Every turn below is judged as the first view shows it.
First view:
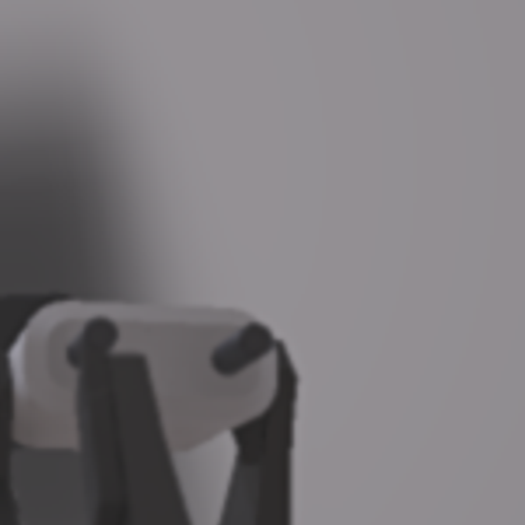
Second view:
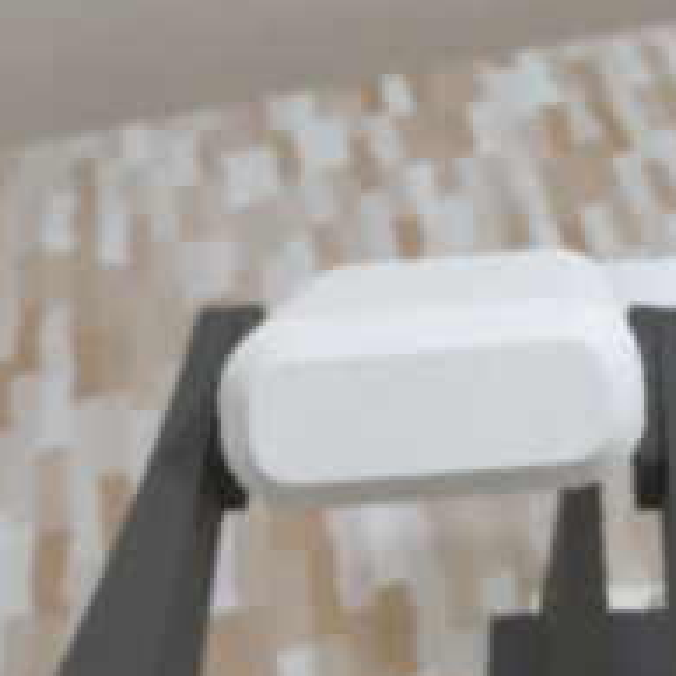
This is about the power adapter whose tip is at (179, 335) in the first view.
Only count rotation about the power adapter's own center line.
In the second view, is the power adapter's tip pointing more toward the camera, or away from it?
Away

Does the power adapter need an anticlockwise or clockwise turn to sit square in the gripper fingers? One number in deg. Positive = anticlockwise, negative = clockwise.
5
